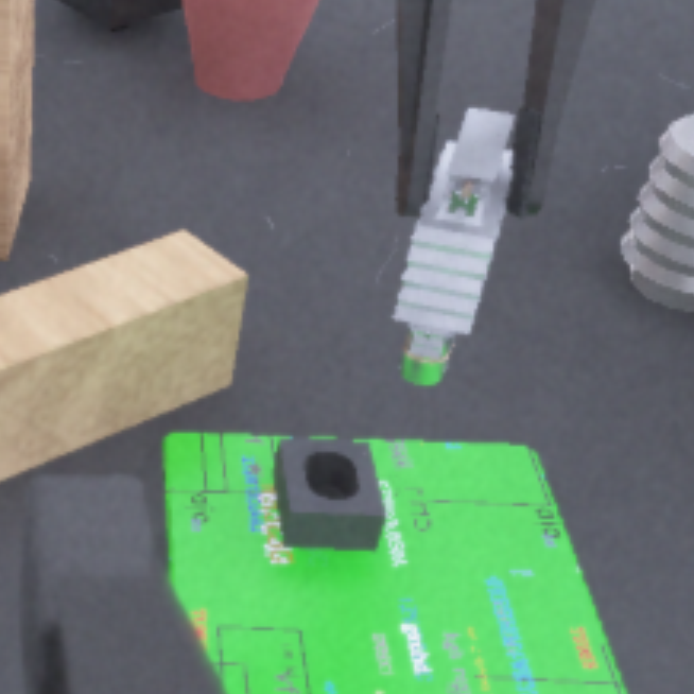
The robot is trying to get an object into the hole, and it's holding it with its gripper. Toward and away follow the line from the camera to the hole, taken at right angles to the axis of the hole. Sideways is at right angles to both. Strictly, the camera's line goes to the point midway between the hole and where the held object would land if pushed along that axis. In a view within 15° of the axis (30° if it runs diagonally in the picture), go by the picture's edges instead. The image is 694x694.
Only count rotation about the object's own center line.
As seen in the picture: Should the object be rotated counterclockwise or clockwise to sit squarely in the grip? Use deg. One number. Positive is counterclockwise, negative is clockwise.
21
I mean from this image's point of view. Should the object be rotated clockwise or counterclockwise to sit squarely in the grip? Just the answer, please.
counterclockwise
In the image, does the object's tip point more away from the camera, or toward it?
away
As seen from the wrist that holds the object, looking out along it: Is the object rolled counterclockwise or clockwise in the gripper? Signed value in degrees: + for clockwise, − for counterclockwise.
21
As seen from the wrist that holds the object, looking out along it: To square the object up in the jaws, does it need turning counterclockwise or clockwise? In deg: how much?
21° counterclockwise
